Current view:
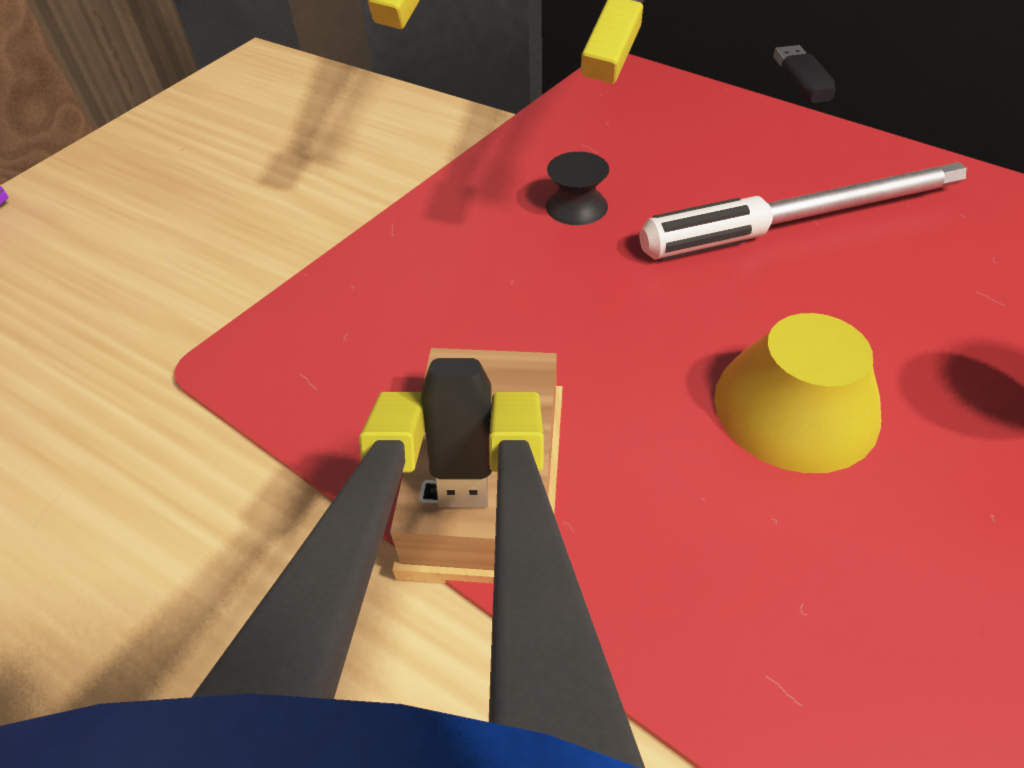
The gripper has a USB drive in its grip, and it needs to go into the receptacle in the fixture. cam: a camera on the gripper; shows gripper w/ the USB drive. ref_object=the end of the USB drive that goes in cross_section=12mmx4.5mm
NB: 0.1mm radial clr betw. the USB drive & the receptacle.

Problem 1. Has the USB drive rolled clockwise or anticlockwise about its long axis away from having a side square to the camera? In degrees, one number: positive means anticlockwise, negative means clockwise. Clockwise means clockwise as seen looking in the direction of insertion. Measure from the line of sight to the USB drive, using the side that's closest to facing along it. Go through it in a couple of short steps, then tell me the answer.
Across its tip, its midline runs from (438,500) to (488,500)
Square to the camera, that would run from (438,502) to (488,499)
So it's rolled about 6° clockwise
Answer: -6
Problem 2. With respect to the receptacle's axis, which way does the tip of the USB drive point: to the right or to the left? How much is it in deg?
4° left
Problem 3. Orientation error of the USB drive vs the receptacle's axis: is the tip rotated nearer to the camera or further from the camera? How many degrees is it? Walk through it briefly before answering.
Tip at (463,500)
30 mm back along its center line: (457,409)
If it were straight, that would be at (451,425)
The difference has a component of 15.7 px further from the camera
At about 3.65 px/mm, that's 15.7 / 3.65 = 4.3 mm
Its top leans asin(4.3 / 30) = 8° that way, so its tip points nearer to the camera
Answer: 8° nearer
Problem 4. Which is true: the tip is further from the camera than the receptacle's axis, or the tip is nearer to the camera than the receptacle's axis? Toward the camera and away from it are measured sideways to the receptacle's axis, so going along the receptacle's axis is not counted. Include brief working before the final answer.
Tip at (463,500), receptacle at (448,492)
Gap along the axis ≈ 0.7 mm
Pushed straight in, it lands at (463,502)
Its miss has a component of 12.5 px nearer to the camera
Scale that way ≈ 3.46 px/mm
Offset = 12.5 / 3.46 = 3.6 mm
Answer: Nearer
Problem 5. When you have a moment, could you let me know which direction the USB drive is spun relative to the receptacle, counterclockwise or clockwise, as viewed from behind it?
Counterclockwise
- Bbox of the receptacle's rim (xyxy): [422, 483, 474, 502]
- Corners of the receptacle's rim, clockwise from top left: (425,483), (474,485), (471,502), (422,499)
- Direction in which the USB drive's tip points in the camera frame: [0.00, 0.75, 0.66]
